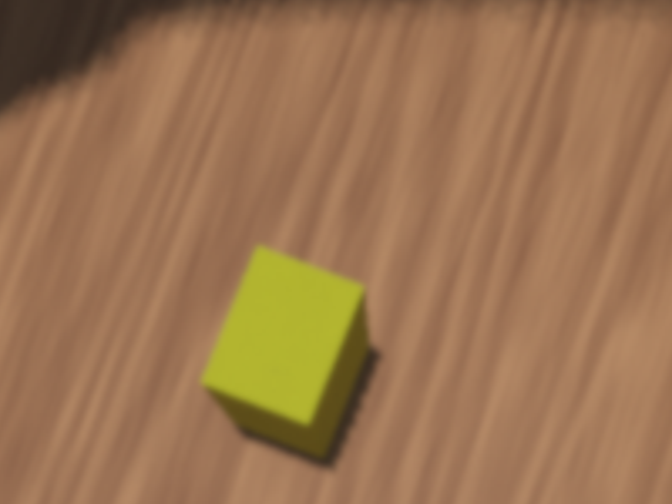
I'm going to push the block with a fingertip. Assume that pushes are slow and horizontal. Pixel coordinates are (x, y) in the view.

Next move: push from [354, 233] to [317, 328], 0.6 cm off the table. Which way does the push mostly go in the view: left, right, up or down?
down

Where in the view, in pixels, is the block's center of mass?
[293, 361]

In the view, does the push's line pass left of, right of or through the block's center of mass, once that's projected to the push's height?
Through it

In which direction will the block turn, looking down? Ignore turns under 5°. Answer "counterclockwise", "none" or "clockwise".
none
